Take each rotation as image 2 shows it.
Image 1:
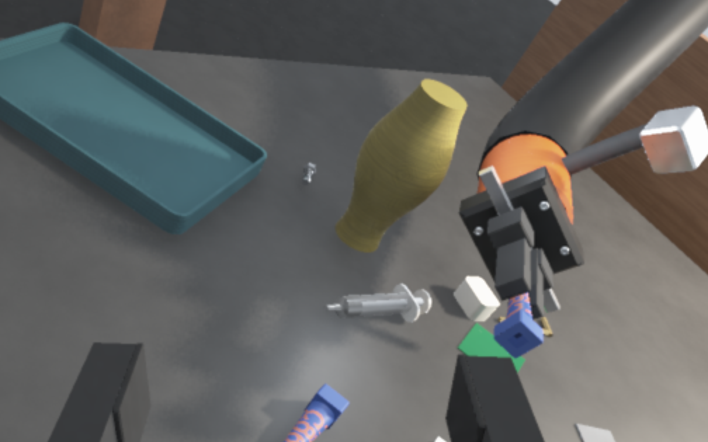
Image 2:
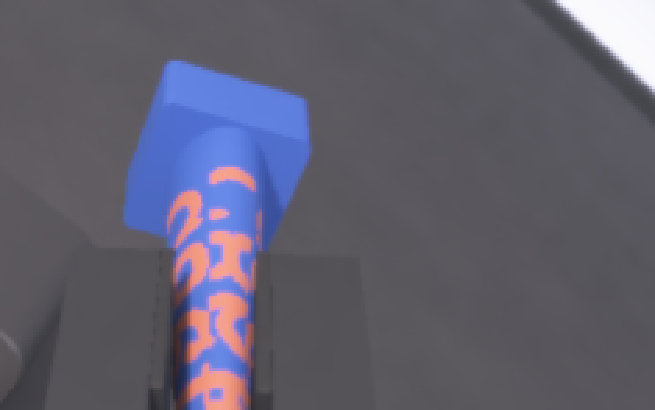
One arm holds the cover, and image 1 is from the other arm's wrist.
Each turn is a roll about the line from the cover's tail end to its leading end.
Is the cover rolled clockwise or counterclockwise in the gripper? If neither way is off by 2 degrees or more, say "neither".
clockwise

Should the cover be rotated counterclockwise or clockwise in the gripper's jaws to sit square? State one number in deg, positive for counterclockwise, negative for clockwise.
17
